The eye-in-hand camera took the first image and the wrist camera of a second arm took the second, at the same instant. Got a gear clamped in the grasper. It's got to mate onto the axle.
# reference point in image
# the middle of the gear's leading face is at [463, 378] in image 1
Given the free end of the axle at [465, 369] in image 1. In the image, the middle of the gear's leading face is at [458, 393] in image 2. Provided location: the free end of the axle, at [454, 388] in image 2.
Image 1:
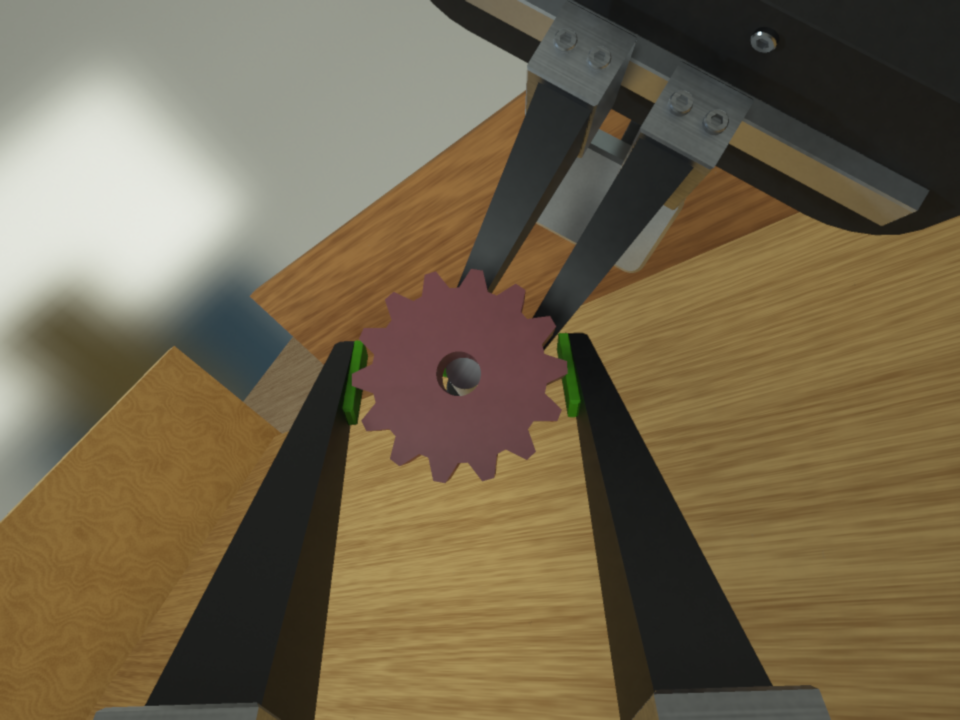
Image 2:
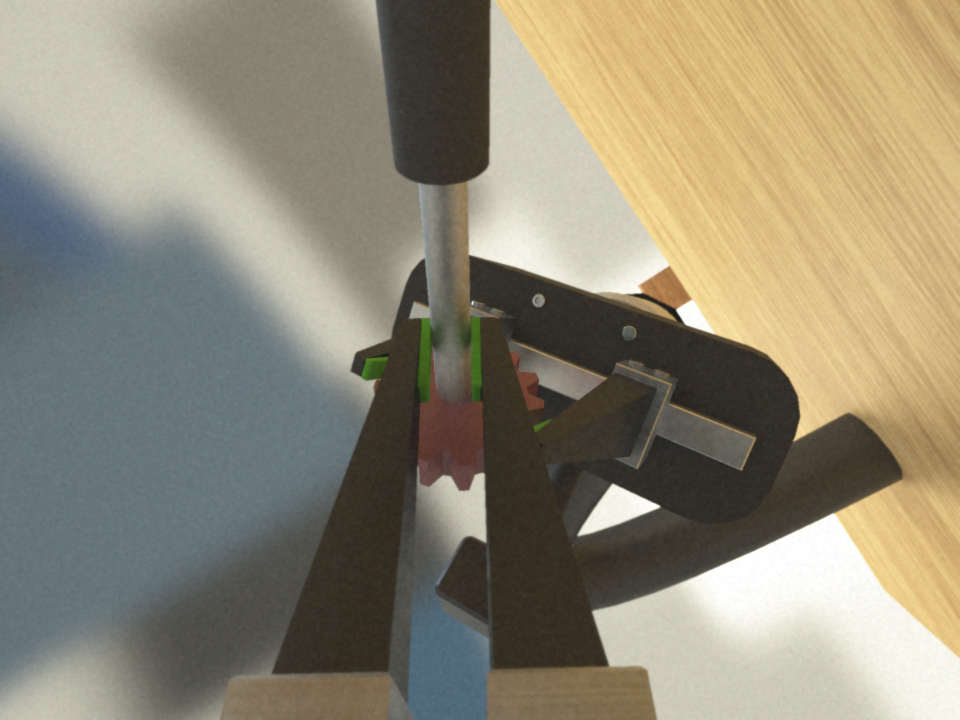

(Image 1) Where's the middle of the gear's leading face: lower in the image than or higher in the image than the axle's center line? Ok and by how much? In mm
Lower, 2 mm
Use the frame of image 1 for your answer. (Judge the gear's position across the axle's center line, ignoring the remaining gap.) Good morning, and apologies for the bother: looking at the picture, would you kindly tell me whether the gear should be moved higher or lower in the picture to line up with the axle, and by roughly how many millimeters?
Higher, by 2 mm
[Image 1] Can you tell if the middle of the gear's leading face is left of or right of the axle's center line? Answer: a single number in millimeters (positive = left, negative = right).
0
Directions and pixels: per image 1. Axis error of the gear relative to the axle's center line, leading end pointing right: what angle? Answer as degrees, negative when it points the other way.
2.9
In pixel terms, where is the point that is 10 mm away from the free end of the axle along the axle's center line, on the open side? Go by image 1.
[463, 364]
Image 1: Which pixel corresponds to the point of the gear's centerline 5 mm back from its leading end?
[460, 375]
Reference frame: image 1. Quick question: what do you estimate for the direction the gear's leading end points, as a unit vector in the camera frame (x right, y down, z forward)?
[0.06, 0.12, 0.99]
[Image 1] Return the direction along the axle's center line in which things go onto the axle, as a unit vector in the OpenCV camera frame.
[0.01, 0.13, 0.99]
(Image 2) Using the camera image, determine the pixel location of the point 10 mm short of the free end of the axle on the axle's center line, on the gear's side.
[455, 418]
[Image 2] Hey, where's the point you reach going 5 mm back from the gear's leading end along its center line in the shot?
[458, 407]
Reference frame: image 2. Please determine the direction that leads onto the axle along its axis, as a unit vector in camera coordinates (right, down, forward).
[-0.01, -0.73, -0.68]
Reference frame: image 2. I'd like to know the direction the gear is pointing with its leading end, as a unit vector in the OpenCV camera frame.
[0.03, -0.71, -0.70]
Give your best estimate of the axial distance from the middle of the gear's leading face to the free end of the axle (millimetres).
4 mm
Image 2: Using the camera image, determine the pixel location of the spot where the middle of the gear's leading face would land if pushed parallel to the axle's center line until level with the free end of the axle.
[457, 382]
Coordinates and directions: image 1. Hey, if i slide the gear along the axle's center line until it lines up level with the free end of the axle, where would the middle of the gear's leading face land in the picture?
[463, 379]
